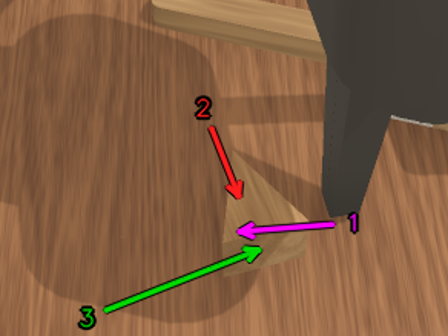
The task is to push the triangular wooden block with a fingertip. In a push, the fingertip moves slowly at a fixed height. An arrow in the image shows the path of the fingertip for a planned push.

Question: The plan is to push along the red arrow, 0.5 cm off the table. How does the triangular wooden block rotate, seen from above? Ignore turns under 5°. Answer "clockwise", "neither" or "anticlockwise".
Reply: neither
